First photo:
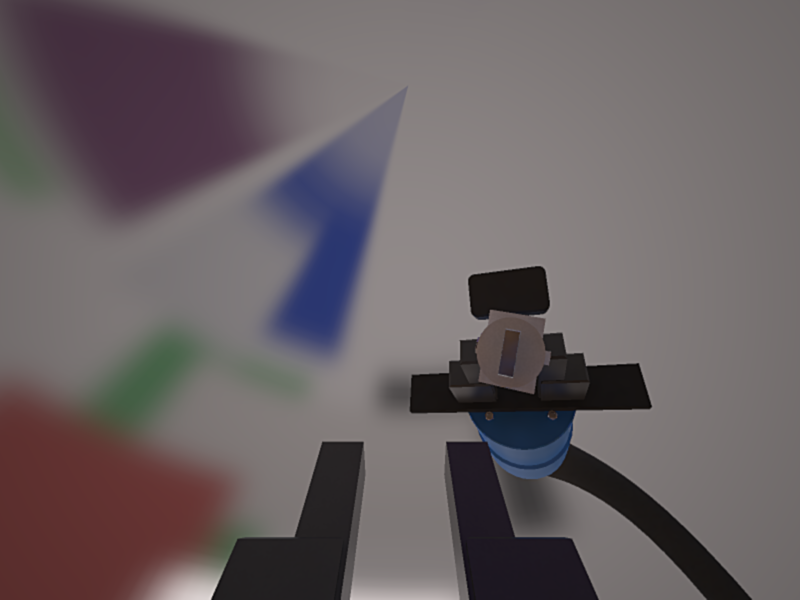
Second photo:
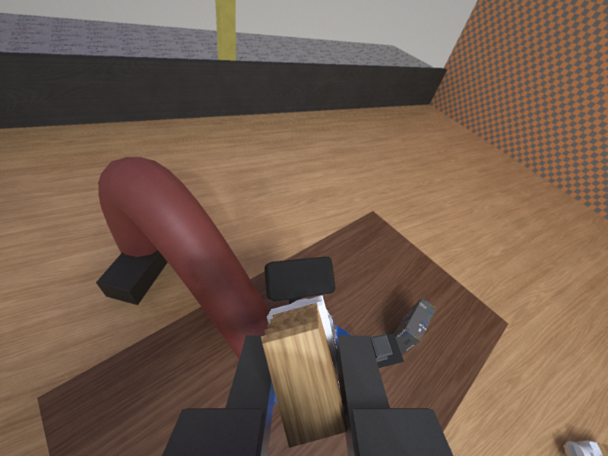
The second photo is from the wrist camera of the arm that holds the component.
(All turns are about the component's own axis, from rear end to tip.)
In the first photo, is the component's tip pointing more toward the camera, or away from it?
toward
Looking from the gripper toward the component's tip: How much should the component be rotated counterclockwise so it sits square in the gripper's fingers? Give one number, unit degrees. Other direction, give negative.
-15
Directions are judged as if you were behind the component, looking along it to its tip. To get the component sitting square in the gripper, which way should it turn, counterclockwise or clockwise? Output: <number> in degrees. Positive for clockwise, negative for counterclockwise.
15
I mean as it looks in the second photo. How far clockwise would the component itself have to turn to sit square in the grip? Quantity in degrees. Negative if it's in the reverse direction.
15
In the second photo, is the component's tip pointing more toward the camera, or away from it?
away
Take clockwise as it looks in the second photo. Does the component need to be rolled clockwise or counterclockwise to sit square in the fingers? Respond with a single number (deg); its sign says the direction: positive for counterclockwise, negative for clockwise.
-15
